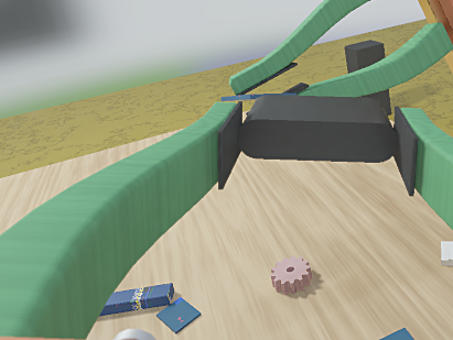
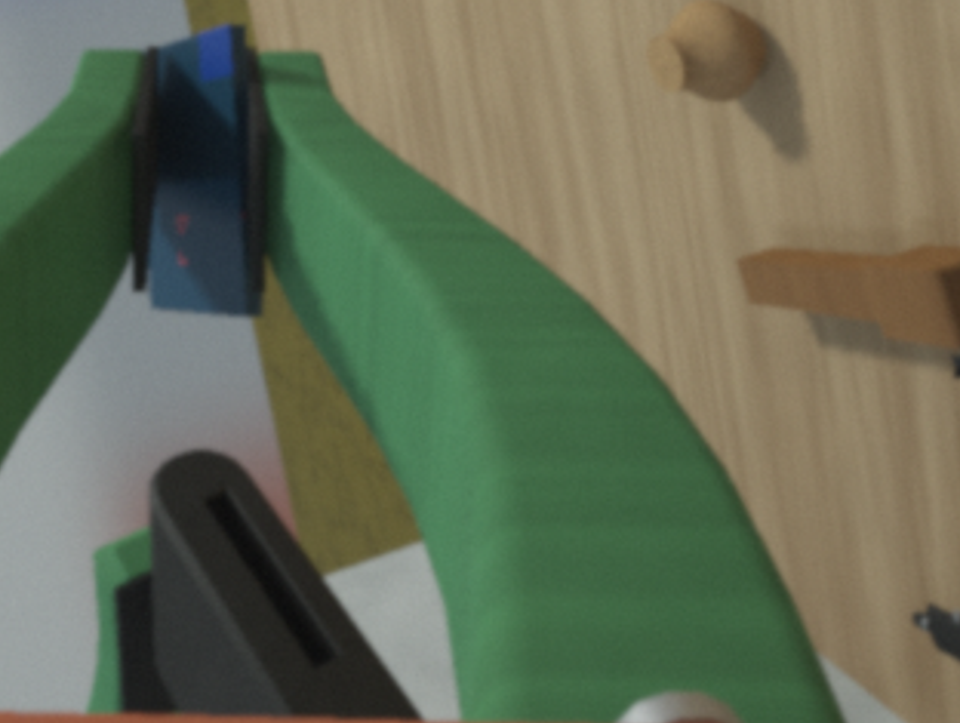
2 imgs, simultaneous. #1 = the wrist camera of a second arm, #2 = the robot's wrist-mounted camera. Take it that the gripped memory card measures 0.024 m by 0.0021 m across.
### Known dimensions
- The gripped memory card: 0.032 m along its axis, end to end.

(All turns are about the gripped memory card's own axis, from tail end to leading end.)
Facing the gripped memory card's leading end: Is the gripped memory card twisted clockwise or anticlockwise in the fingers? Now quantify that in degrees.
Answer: Clockwise, 28°
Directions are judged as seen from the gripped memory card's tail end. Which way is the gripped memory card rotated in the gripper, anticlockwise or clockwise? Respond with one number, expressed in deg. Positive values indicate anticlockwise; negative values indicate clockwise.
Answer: 28
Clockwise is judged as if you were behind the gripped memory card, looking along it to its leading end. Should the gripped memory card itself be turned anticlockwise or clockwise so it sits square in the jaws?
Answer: Clockwise
